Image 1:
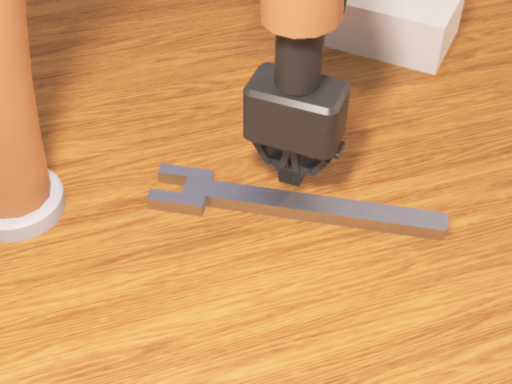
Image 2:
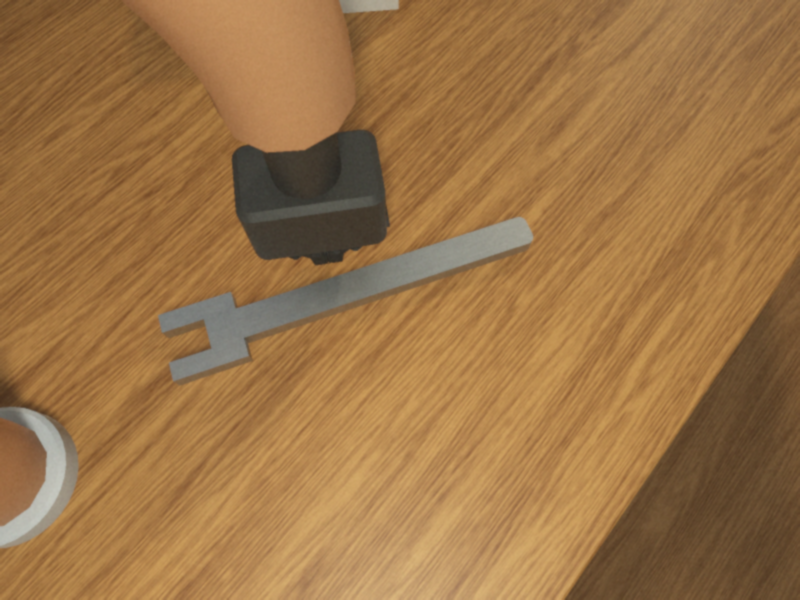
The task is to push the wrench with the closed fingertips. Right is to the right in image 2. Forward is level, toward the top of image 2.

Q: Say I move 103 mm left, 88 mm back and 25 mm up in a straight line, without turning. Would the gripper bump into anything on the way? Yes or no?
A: No
